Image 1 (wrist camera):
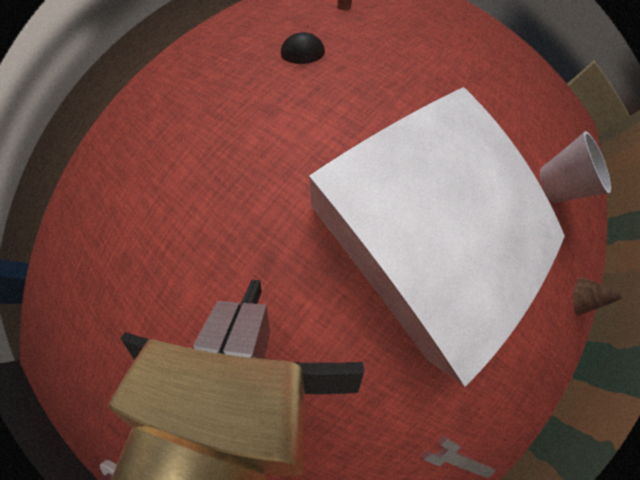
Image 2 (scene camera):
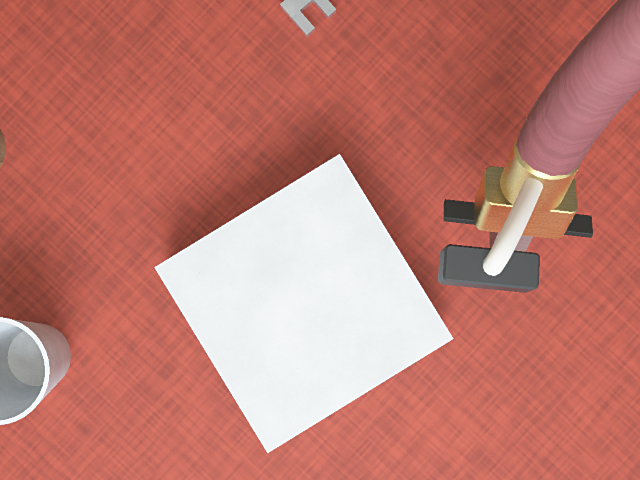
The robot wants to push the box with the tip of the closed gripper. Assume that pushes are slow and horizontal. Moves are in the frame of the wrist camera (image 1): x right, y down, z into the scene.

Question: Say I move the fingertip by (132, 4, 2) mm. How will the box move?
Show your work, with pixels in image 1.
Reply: The push goes from (256, 285) to (438, 287).
In image 1, it goes mostly right.
The center of mass is at (461, 220). Projected to the push's height, it's at (468, 217).
The push's line passes below the center of mass.
Pushing right, below the center of mass, turns it counterclockwise.
Answer: It slides, and turns counterclockwise by about 15° (seen from above).
